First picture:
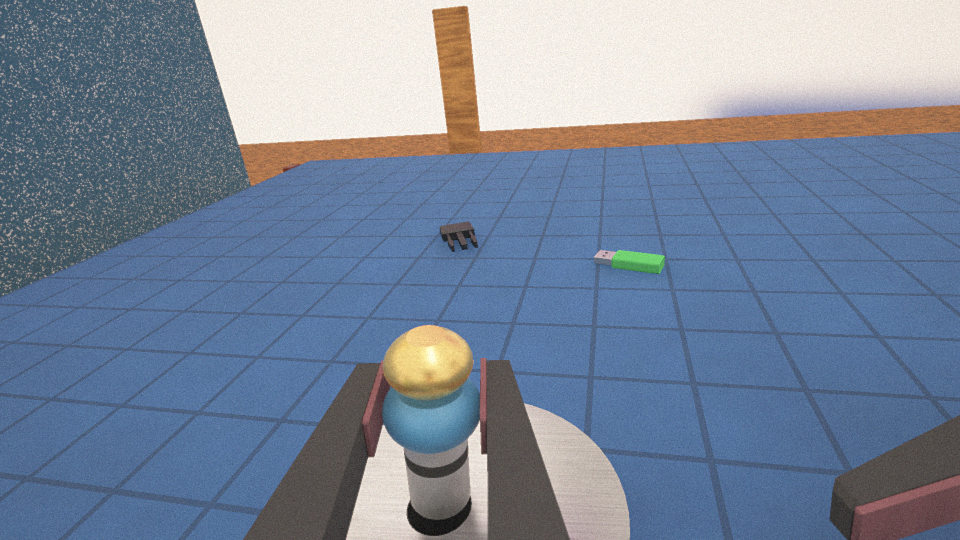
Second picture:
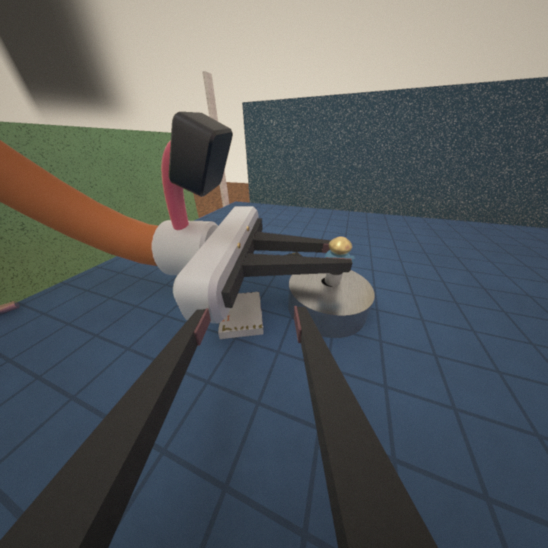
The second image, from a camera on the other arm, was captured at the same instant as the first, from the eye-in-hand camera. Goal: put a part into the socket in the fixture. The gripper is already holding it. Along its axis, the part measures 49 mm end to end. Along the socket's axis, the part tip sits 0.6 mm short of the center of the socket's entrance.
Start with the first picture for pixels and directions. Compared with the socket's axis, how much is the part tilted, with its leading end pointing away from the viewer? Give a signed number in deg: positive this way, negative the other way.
1
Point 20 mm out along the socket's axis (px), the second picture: (332, 265)
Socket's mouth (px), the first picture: (439, 506)
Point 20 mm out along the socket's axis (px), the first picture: (428, 448)
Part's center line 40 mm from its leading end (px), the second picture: (339, 248)
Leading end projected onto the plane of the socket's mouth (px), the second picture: (332, 282)
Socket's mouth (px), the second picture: (329, 281)
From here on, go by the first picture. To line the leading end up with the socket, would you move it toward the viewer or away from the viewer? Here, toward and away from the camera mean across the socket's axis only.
Toward
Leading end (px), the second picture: (332, 281)
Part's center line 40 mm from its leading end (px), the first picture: (429, 370)
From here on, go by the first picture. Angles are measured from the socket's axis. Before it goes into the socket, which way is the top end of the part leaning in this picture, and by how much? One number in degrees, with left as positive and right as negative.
-4°
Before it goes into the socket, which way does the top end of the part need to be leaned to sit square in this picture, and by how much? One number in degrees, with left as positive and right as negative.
4°
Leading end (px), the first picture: (440, 494)
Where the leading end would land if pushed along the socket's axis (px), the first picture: (440, 496)
